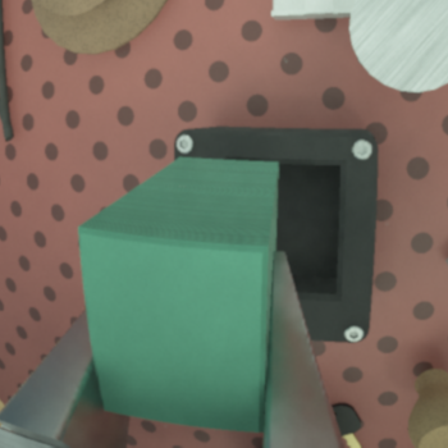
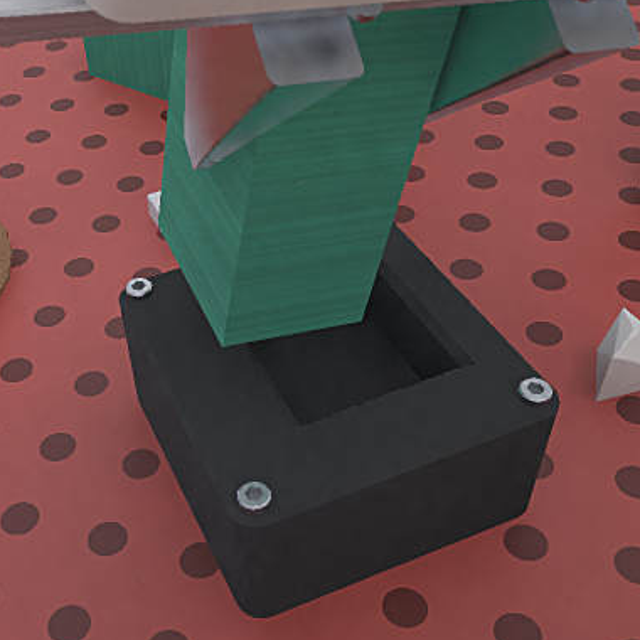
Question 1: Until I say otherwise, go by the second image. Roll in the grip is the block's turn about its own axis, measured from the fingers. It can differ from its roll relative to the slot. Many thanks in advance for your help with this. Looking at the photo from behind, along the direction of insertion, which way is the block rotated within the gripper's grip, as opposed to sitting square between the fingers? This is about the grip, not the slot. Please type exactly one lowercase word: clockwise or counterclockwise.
clockwise

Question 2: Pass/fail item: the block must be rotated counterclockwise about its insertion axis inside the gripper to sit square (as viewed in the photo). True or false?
True

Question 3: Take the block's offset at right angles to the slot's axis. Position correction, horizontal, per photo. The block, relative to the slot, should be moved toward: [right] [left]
Right

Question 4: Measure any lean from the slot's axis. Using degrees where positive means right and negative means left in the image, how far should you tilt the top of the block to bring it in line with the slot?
-10.6°
